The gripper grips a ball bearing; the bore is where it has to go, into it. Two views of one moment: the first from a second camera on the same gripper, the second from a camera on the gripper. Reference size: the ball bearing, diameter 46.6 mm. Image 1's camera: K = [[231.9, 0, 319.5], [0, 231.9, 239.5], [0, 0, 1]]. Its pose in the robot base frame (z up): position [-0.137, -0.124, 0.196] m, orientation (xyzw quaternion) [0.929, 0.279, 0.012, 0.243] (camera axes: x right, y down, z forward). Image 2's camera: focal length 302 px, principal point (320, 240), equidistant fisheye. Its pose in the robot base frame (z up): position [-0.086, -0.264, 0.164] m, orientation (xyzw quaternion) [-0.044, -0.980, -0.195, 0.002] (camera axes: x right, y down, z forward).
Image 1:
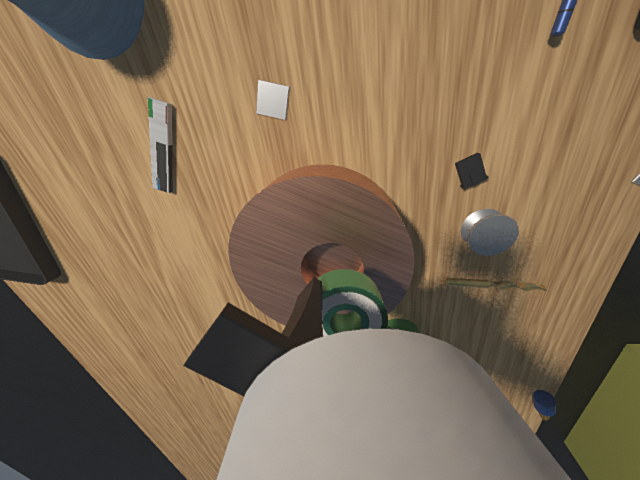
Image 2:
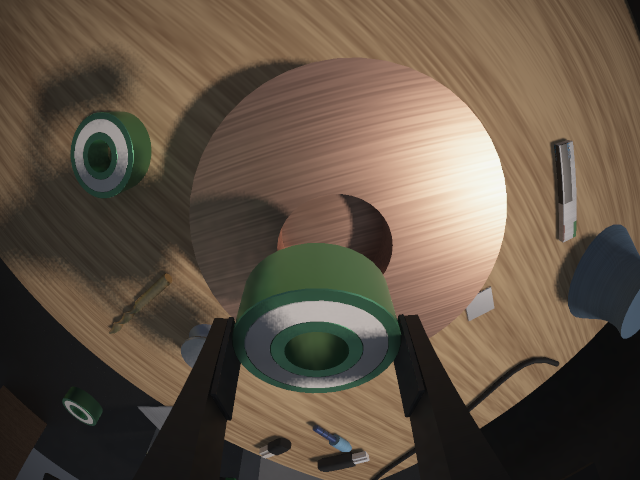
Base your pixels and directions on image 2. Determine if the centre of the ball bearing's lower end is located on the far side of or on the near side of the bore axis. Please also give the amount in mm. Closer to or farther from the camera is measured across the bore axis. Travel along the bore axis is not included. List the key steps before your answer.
Image 2: leading end at (316, 304), bore at (335, 251)
Image 1: leading end at (343, 302), bore at (331, 271)
Let g be the gap along the axis, d the offset away from image 2's camera, and s the offset to the right in image 2
s ≈ -8.5 mm
In image 2 it looks 15.9 mm out along the axis: 0.42 g + 0.9 d + 0.08 s = 15.9
In image 1 it looks 18.4 mm out along the axis: 0.58 g - 0.73 d - 0.38 s = 18.4
Solving: g = 31.1 mm, d = 3.9 mm
Final answer: far side, 3.9 mm

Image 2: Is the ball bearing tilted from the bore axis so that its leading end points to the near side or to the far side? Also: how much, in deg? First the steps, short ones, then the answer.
If it were straight, the ball bearing would be seen about 35° from end-on
It's seen about 44° from end-on
Its back end leans 44 - 35 = 9° to the far side, so its leading end points to the near side
Final answer: near side, 9 degrees

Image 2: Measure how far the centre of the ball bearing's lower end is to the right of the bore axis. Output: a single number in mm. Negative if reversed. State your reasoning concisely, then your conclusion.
Leading end at (316, 304), bore at (335, 251)
Gap along the axis ≈ 31.2 mm
Pushed straight in, it lands at (315, 261)
Its miss has a component of 21.0 px left
Scale that way ≈ 2.46 px/mm
Offset = 21.0 / 2.46 = 8.5 mm
Final answer: -8.5
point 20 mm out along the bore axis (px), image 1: (329, 288)
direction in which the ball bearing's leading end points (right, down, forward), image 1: [0.01, -0.35, 0.94]
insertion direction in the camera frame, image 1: [0.11, -0.46, 0.88]
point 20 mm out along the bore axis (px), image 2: (339, 275)
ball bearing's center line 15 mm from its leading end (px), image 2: (316, 341)
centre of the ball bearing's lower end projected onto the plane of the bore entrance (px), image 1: (344, 273)

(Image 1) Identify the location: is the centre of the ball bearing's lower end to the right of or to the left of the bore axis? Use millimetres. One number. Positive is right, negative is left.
9.3
